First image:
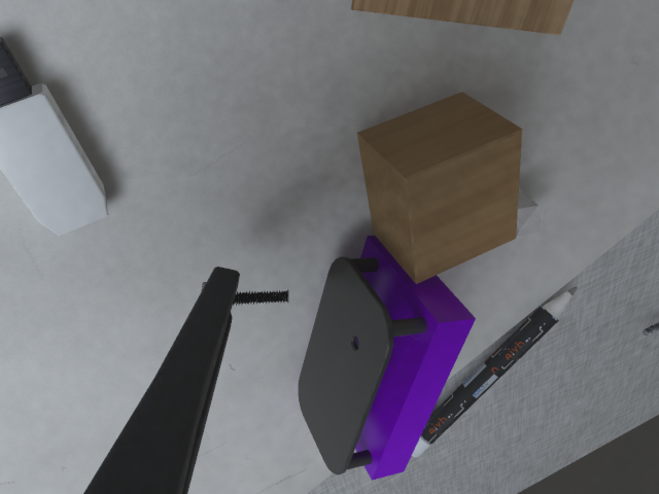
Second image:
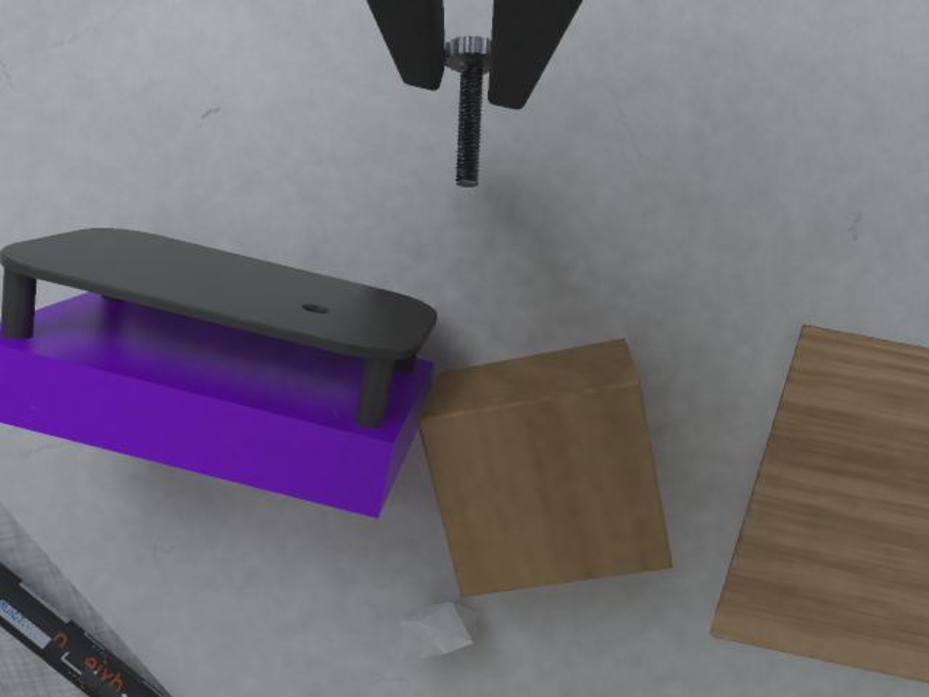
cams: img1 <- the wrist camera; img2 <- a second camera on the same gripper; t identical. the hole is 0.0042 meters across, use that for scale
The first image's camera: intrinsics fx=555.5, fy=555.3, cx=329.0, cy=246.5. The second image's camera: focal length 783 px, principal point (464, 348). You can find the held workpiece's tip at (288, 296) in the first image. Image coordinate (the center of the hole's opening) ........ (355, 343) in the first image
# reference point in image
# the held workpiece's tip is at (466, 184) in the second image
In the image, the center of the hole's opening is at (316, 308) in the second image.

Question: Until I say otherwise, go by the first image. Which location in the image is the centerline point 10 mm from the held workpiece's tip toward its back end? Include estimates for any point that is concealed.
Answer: (252, 297)
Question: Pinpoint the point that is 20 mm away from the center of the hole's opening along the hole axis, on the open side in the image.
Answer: (297, 350)
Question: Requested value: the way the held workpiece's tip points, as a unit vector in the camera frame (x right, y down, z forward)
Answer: [0.99, -0.03, 0.10]
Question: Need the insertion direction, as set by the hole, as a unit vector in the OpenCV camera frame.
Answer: [0.89, -0.04, 0.45]
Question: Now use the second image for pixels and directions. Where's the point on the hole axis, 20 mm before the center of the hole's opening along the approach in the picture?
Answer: (335, 198)
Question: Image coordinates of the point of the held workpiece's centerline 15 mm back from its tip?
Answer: (470, 96)
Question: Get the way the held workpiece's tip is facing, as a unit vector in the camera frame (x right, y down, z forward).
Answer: [-0.04, 1.00, -0.03]
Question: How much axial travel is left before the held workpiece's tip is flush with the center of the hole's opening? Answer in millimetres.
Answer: 27.2 mm
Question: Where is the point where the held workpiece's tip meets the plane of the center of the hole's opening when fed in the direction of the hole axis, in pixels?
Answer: (433, 337)
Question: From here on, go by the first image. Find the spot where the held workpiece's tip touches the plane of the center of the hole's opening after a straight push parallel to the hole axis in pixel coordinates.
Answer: (372, 289)
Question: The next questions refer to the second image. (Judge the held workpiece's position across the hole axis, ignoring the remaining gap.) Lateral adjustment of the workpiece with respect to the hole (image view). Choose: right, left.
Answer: Left
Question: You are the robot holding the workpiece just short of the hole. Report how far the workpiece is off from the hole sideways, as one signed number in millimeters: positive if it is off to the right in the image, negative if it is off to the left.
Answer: +21.3 mm
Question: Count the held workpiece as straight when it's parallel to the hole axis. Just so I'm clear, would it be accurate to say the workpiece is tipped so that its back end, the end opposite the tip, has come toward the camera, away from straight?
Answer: No
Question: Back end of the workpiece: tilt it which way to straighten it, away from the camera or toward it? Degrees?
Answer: Toward the camera, 19°
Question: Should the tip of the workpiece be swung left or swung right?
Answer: It should be swung left.
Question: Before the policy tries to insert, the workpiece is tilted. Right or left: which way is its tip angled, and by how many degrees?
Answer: Right, 8 degrees
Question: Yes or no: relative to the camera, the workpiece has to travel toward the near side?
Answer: No
